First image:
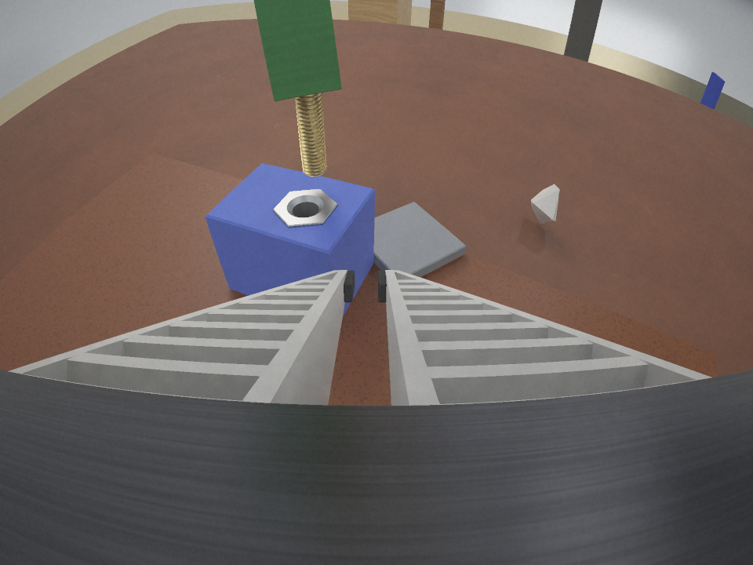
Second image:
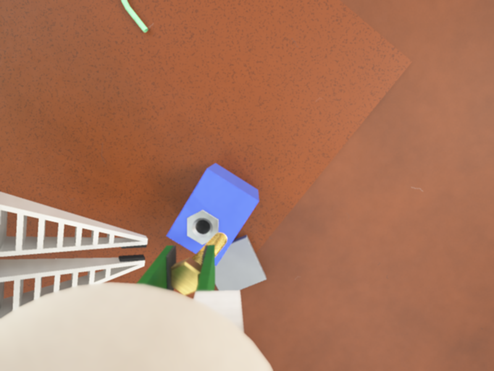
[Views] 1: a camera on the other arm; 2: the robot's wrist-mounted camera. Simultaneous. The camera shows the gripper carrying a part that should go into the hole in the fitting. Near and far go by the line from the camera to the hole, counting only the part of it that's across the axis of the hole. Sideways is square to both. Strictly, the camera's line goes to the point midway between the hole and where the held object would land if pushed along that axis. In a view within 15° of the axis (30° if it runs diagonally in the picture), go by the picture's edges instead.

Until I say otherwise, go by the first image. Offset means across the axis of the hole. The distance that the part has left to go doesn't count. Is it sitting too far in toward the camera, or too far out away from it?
Too far out away from it

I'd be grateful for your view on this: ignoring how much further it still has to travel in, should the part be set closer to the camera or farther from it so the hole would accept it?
closer

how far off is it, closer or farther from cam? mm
farther, 14 mm

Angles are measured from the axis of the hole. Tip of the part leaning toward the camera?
No

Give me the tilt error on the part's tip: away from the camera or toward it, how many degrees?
Away from the camera, 10°

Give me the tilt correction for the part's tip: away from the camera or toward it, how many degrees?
Toward the camera, 10°

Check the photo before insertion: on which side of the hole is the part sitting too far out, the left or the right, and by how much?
The right, 5 mm

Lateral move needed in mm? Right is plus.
-5 mm
